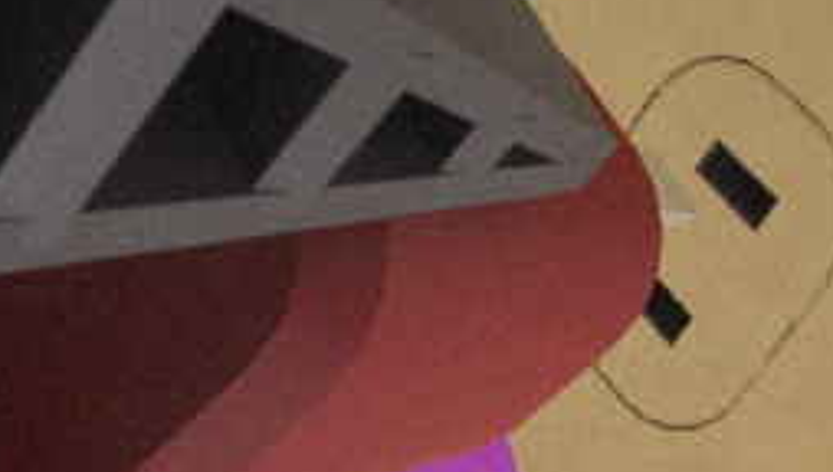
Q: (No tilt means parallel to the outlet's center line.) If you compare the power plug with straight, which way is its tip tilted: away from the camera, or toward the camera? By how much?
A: Away from the camera, 12 degrees

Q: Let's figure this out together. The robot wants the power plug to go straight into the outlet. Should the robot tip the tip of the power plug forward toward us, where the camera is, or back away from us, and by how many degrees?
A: Forward toward us, 12 degrees.

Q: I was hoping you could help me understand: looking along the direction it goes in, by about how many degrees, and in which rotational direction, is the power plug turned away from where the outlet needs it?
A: 12° clockwise

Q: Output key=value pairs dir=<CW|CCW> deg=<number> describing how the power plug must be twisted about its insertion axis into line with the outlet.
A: dir=CCW deg=12

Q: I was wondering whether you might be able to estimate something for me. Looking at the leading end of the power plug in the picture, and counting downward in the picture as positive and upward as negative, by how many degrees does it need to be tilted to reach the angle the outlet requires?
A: +3°
